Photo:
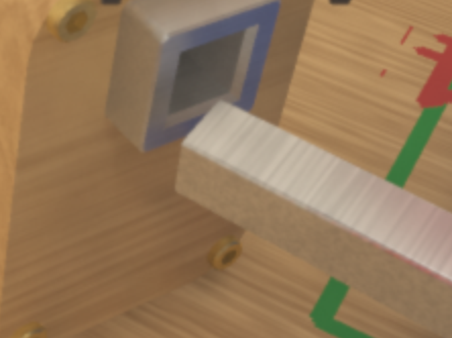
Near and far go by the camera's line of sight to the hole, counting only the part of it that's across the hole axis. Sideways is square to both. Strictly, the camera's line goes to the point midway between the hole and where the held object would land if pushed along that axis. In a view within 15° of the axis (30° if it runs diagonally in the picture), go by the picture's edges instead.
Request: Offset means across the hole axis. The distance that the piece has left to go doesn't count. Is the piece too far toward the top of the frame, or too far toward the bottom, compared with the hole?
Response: Too far toward the bottom
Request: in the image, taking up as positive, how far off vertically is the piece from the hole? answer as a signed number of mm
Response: -7.8 mm
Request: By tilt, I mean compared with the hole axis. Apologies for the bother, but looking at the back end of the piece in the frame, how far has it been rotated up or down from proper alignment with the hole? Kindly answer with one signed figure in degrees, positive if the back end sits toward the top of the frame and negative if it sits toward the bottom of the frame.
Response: +15°
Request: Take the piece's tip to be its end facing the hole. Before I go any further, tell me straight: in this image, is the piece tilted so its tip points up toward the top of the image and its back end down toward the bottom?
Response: No
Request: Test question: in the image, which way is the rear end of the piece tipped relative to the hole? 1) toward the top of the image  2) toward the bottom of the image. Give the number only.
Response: 1
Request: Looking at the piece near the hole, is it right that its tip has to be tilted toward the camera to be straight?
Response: No
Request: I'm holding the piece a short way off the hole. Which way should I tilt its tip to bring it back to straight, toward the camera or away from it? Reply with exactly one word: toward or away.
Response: away
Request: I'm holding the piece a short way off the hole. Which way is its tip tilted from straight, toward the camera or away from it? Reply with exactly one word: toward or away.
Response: toward
